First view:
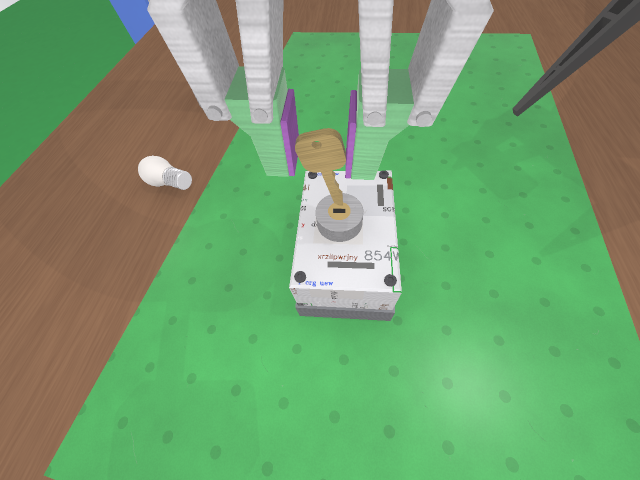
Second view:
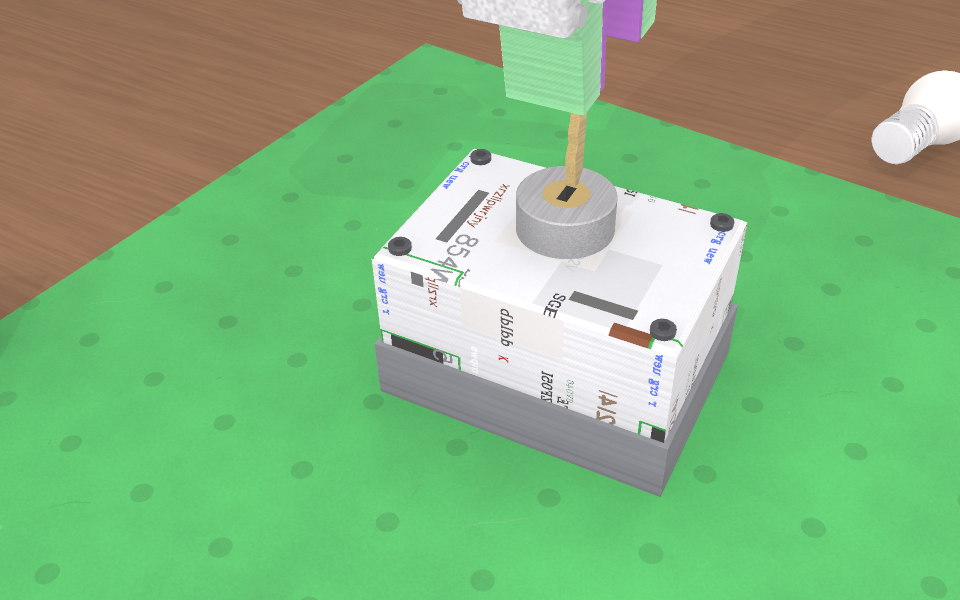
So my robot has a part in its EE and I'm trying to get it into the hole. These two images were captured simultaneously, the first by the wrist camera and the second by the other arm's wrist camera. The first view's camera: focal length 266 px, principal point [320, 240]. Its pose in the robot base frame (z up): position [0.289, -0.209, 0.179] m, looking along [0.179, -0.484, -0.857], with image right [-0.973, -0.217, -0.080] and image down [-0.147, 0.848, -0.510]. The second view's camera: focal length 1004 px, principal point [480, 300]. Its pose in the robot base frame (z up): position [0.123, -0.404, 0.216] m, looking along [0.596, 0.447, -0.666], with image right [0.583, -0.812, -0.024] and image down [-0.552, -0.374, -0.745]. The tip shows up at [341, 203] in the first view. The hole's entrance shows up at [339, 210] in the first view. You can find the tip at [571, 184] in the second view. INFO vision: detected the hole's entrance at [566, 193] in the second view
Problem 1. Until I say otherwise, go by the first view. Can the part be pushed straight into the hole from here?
Not yet. Tilt the part's top 12° right and 3° away from the camera, pivoting on its tip. Move the part 1 mm left and 2 mm towards the camera. Then slide it straight in.
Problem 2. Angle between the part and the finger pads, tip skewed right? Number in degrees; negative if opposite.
+16
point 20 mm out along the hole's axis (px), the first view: [338, 185]
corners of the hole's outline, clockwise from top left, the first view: [333, 208], [345, 208], [345, 213], [332, 213]
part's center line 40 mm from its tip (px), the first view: [319, 147]
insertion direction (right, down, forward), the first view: [0.08, 0.51, 0.86]
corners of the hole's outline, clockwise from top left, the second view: [566, 185], [577, 188], [566, 202], [555, 199]
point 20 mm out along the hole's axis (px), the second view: [569, 127]
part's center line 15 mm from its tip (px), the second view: [576, 128]
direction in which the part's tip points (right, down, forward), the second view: [-0.03, 0.87, 0.49]
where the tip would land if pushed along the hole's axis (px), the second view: [571, 197]
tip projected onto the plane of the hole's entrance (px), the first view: [341, 208]
